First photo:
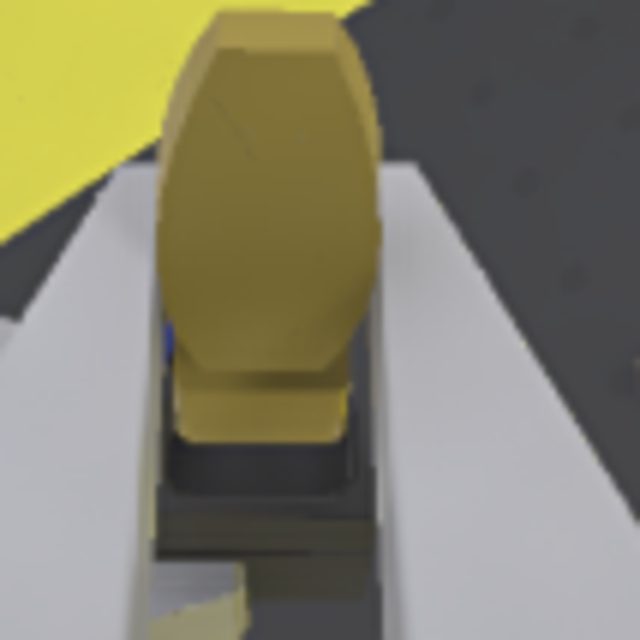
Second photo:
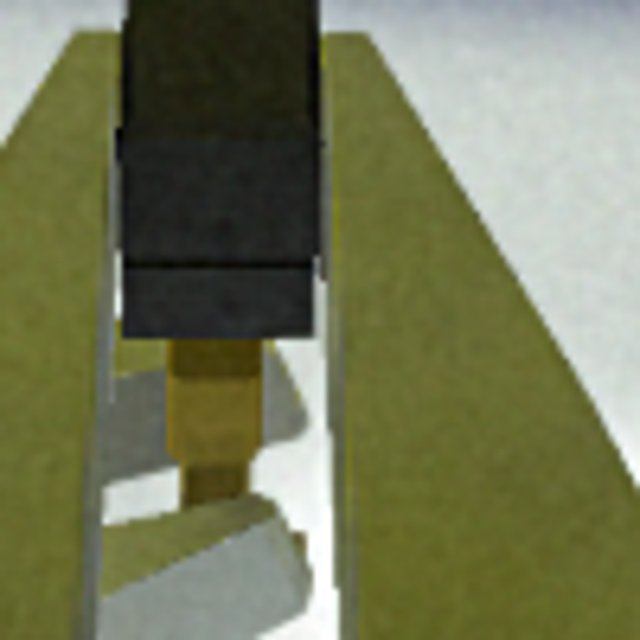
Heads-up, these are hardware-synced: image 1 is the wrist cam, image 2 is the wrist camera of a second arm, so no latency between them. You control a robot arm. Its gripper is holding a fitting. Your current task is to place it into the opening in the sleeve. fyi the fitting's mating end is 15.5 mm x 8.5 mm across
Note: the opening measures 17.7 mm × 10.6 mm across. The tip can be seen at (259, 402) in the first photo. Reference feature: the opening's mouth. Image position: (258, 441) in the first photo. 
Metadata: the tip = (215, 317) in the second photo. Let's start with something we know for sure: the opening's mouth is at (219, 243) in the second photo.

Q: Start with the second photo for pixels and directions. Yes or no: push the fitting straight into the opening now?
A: Yes. It's lined up and straight, so guide it straight in.
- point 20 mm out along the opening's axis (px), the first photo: (261, 346)
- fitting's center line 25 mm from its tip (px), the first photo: (265, 270)
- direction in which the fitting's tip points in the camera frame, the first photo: [-0.03, 0.50, 0.87]
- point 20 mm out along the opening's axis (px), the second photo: (218, 395)
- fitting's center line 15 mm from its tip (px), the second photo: (214, 425)
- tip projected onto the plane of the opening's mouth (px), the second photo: (215, 243)
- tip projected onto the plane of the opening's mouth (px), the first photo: (258, 444)
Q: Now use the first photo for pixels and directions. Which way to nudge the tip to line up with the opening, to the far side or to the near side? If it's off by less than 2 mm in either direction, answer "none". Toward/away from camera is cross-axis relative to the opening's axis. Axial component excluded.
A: none
